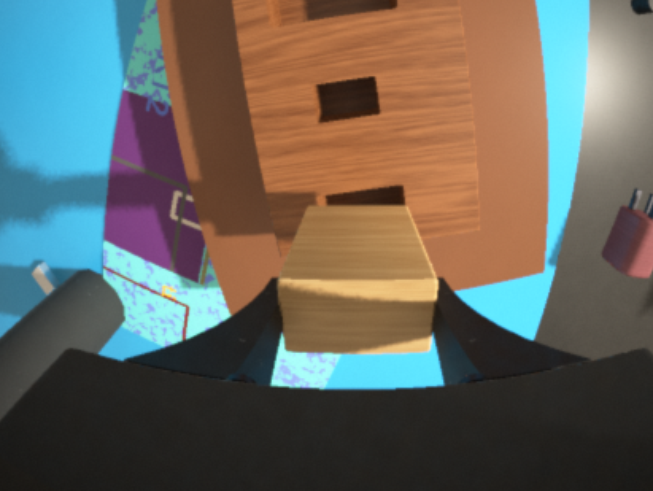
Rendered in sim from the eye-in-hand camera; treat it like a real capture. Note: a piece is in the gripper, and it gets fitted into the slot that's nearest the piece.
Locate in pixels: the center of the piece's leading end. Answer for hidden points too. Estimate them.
(357,233)
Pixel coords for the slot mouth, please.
(363,215)
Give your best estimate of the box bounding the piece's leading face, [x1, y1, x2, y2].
[308, 206, 406, 257]
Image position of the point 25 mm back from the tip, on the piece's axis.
(357,259)
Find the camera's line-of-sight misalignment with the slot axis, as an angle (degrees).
22
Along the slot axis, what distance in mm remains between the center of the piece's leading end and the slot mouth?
27.2 mm
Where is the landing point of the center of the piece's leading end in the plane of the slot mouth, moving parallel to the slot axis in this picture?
(357,210)
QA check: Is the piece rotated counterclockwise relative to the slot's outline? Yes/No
No
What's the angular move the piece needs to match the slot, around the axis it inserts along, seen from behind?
8 degrees counterclockwise
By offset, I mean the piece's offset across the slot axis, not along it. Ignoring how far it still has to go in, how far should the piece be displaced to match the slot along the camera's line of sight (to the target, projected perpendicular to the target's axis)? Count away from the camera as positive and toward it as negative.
+2.4 mm
